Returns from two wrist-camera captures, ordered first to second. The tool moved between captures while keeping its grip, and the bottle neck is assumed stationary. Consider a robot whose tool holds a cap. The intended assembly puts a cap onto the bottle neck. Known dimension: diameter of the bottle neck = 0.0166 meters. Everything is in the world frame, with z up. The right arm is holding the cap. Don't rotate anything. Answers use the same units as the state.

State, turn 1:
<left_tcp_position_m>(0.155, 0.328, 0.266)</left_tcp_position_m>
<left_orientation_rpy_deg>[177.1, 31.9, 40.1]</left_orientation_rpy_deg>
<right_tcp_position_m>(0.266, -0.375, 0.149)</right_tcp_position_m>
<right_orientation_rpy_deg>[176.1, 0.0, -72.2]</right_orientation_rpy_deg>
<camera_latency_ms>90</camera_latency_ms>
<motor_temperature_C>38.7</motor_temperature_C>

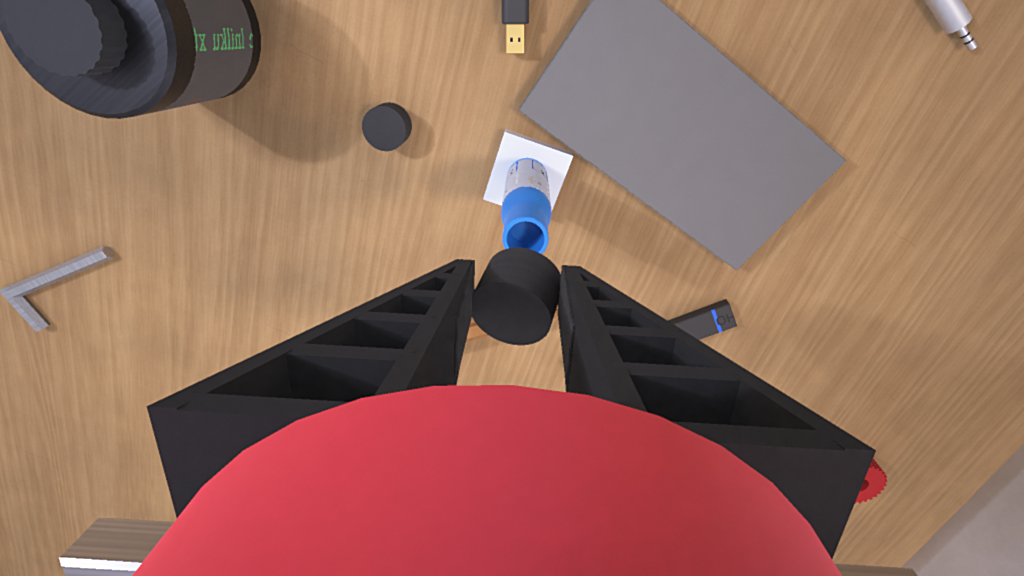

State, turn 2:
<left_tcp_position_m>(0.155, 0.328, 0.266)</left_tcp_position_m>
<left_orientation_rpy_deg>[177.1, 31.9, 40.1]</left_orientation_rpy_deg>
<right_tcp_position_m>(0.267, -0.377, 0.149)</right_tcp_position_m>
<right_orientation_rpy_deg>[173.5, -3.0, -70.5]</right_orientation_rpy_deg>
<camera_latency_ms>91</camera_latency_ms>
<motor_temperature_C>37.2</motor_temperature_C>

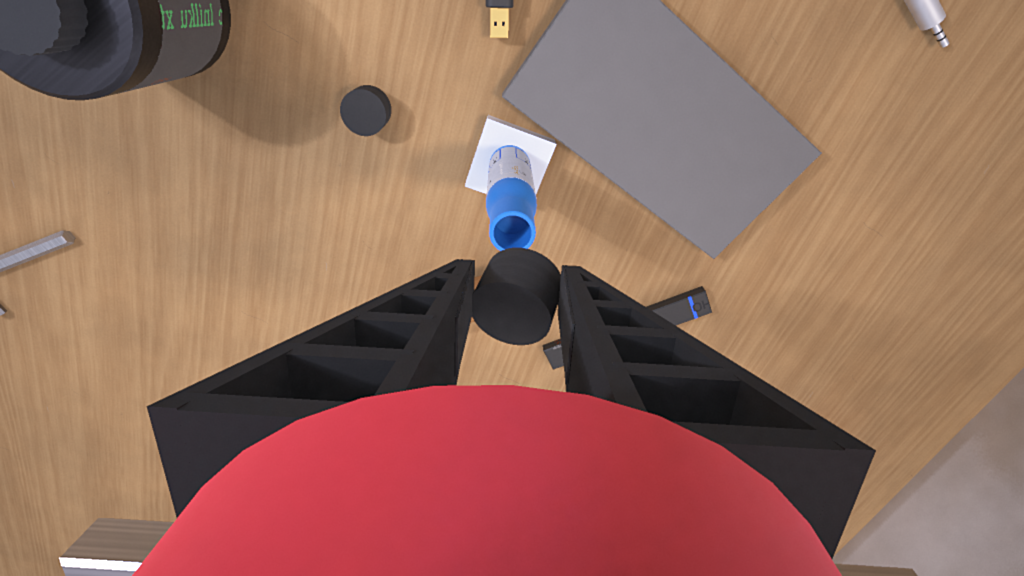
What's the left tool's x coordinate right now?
0.155
